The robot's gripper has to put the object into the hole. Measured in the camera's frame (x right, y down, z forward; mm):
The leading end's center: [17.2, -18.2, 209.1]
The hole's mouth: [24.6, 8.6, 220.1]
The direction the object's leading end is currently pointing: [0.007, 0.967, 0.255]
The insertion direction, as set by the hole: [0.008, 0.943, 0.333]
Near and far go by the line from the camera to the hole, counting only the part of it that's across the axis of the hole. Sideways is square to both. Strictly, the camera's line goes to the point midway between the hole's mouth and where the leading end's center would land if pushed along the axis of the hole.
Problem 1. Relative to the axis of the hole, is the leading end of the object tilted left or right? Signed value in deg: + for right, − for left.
0
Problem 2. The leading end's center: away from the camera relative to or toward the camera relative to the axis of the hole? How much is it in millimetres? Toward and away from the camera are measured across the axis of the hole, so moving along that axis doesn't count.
toward, 2.1 mm
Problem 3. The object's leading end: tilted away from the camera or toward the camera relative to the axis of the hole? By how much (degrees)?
toward, 5°
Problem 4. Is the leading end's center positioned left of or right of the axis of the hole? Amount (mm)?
left, 7.0 mm
